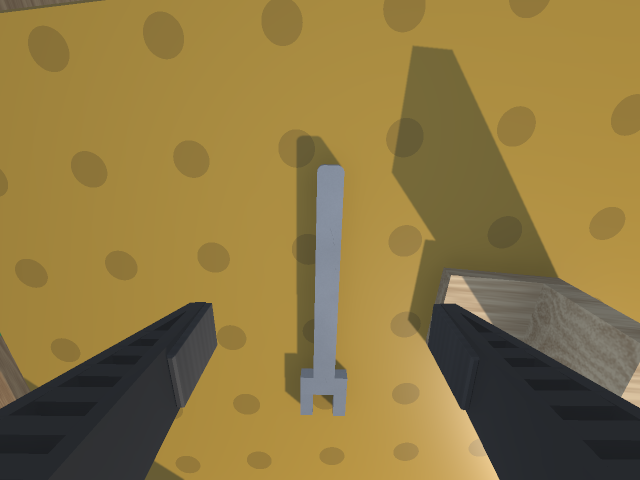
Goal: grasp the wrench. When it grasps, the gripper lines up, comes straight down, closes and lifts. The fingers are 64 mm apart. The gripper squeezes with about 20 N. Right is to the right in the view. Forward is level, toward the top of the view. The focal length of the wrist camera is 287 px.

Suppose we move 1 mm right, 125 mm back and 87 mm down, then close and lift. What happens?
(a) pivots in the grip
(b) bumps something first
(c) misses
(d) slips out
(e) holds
e
